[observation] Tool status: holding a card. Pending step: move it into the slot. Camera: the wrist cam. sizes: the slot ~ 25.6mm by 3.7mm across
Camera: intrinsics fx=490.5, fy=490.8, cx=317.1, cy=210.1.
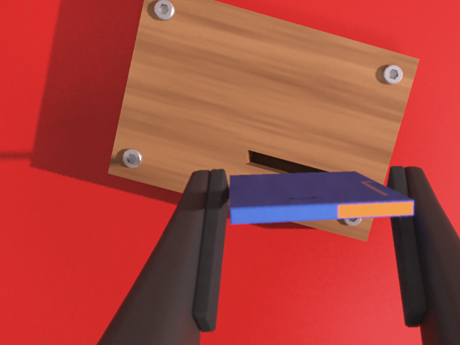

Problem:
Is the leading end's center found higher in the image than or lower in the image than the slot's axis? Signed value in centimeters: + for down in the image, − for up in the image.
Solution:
-0.05
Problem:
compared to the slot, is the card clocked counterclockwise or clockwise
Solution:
counterclockwise
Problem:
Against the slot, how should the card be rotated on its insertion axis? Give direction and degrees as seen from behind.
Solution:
Clockwise 16°
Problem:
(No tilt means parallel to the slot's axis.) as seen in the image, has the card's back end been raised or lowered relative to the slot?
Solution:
it's been lowered.
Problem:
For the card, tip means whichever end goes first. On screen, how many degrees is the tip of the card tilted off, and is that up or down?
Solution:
3°, up
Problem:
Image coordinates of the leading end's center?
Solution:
(293, 178)
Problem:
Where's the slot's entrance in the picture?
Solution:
(294, 169)
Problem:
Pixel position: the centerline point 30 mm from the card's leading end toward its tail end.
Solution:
(322, 209)
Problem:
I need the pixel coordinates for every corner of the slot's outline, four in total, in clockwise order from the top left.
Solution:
(248, 149), (344, 175), (340, 189), (244, 163)
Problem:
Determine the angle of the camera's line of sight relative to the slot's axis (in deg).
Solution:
4°
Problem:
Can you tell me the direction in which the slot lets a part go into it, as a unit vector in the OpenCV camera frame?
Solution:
[-0.02, -0.15, 0.99]
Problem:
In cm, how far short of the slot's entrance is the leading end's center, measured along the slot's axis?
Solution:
Hard to tell when looking along the axis: probably 2.20 to 3.60 cm. A look from the side would settle it.
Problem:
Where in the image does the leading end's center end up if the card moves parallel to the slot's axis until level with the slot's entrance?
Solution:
(297, 167)
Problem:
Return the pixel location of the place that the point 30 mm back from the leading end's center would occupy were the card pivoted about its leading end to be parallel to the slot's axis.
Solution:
(286, 197)
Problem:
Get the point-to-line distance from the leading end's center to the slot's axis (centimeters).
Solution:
0.09 cm
